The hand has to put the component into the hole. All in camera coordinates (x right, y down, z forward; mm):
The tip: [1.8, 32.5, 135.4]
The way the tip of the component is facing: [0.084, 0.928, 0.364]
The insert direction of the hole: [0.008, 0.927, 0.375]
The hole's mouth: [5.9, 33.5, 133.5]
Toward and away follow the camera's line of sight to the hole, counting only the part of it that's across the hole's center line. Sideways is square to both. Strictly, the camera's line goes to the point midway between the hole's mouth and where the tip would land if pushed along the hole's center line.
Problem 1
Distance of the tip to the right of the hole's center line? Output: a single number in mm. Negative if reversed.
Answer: -4
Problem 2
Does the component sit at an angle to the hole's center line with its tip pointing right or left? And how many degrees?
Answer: 4 degrees right
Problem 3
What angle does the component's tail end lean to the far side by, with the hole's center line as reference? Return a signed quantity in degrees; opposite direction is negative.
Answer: 1
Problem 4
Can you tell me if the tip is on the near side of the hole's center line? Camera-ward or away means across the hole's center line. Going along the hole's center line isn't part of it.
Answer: no
